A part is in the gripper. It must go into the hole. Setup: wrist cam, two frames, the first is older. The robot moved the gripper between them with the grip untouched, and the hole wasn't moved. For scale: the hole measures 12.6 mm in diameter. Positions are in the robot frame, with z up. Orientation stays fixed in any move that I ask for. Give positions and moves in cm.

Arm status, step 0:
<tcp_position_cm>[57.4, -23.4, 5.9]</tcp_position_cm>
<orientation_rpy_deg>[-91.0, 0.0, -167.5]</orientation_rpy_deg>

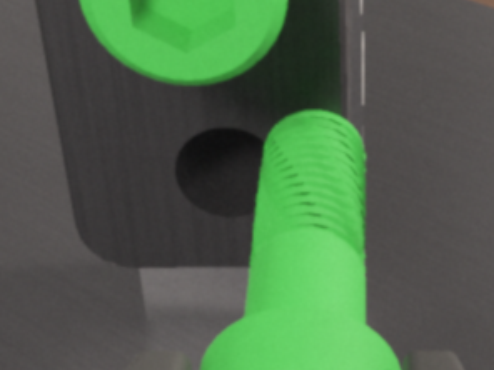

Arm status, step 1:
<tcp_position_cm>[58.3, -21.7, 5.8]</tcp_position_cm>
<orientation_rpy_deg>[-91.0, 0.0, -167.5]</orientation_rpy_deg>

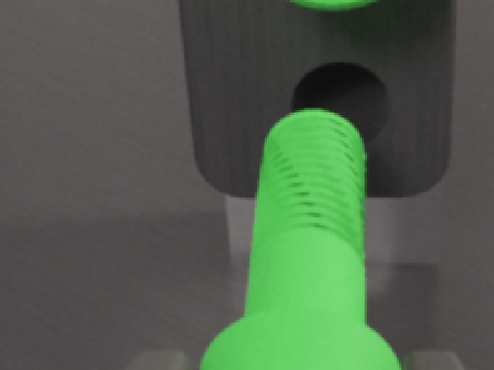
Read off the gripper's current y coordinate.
-21.7 cm

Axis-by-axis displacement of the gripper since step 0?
[0.9, 1.7, -0.1]

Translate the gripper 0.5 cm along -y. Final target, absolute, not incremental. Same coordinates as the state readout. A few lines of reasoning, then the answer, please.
Now at [58.3, -21.7, 5.8]
Move by [0.0, -0.5, 0.0]
x: 58.3 + 0.0 = 58.3
y: -21.7 - 0.5 = -22.2
z: 5.8 + 0.0 = 5.8
So: [58.3, -22.2, 5.8]
